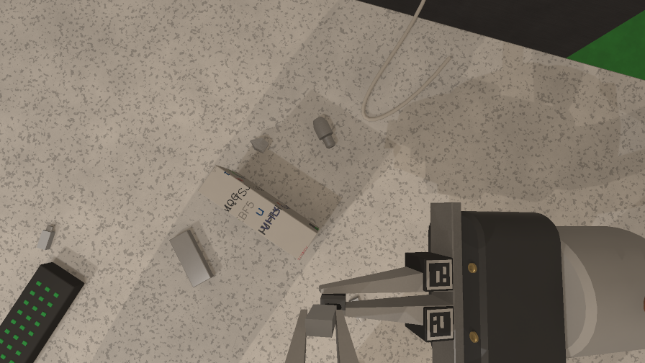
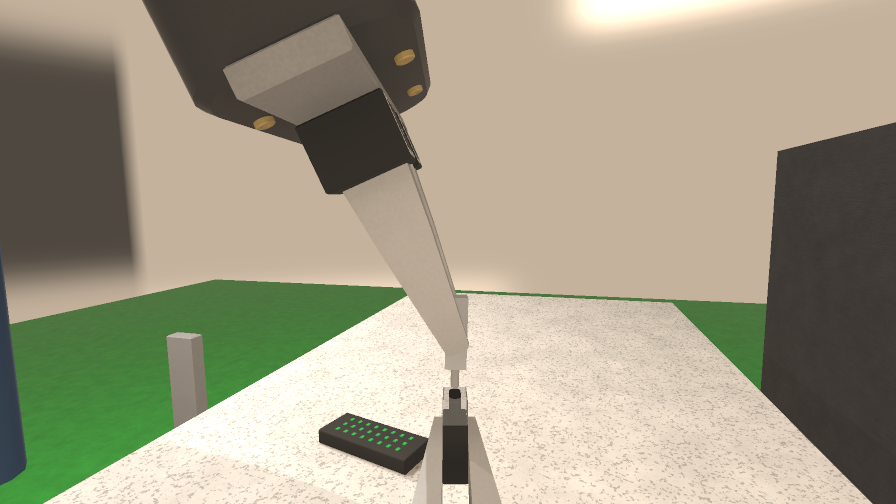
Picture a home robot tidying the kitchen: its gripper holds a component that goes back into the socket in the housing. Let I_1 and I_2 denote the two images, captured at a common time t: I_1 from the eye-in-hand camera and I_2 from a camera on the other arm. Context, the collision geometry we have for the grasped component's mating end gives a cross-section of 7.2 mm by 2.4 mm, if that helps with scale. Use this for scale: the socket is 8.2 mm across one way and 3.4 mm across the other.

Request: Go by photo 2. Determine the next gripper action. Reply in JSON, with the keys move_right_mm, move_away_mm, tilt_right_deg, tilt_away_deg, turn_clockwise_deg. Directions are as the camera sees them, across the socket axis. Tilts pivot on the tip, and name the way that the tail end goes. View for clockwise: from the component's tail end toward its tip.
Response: {"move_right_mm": 0.1, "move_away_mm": -2.9, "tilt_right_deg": -2, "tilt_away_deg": -3, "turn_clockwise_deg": 0}
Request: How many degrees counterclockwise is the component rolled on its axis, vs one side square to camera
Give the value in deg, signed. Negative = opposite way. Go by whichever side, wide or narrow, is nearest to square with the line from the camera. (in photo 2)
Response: 2
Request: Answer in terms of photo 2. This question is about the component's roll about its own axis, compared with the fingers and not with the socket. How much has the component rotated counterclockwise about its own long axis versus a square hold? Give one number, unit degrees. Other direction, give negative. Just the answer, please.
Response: 0
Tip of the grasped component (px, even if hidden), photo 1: [326, 308]
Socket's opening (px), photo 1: [332, 307]
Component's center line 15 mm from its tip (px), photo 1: [322, 318]
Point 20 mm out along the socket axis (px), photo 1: [330, 322]
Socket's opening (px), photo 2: [454, 393]
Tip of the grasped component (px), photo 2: [454, 384]
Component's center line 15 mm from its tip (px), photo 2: [456, 334]
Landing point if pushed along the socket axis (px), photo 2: [454, 389]
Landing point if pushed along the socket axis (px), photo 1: [326, 307]
